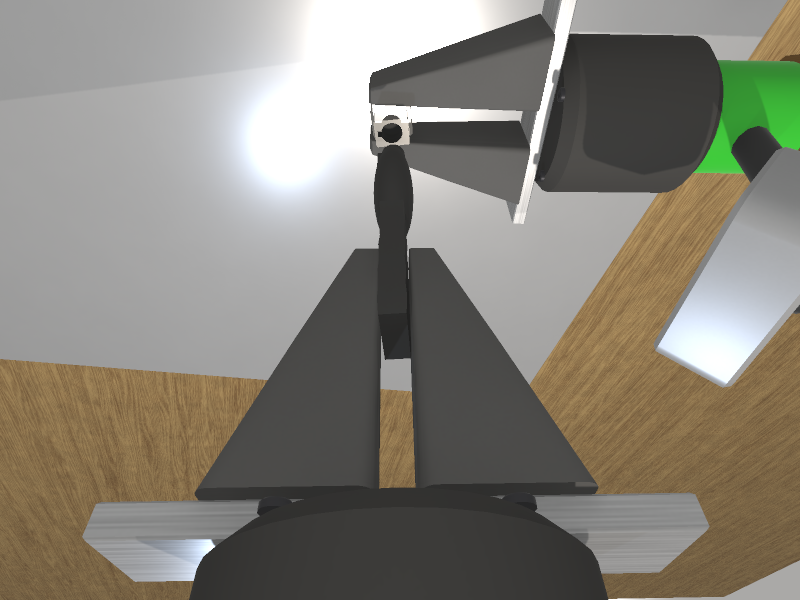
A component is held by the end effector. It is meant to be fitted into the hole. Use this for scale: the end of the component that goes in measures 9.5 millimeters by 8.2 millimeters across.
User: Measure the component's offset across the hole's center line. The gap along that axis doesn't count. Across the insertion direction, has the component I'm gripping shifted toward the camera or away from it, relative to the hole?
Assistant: It has shifted toward the camera.
